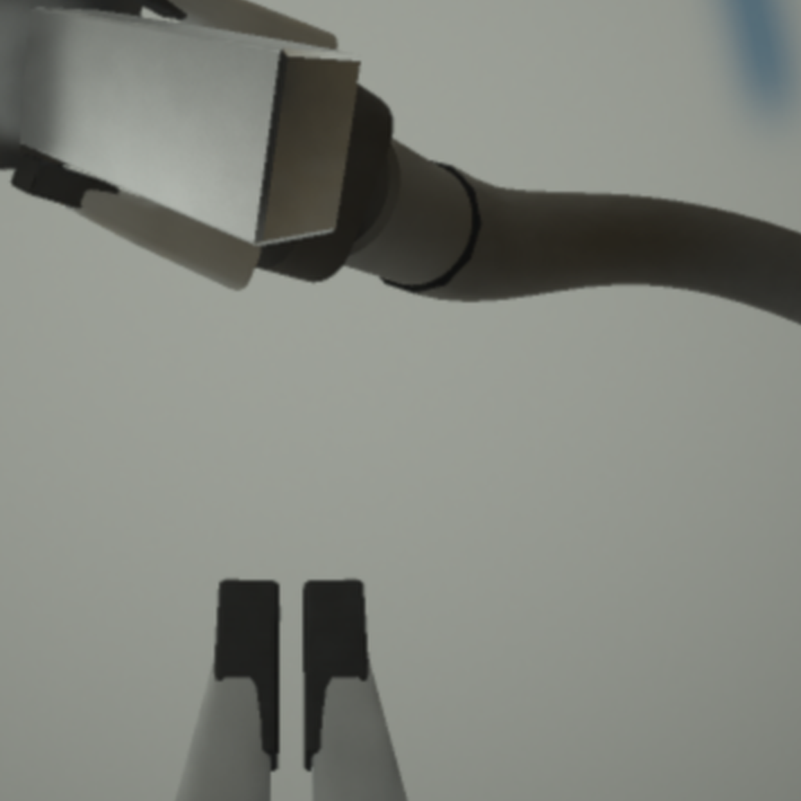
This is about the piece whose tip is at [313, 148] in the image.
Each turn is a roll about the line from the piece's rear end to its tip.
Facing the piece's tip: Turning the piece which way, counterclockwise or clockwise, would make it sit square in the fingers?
Clockwise

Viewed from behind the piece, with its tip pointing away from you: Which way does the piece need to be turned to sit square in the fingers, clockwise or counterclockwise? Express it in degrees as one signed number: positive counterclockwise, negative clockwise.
19

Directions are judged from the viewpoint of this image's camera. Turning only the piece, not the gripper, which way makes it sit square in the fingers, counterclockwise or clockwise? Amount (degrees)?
19 deg clockwise
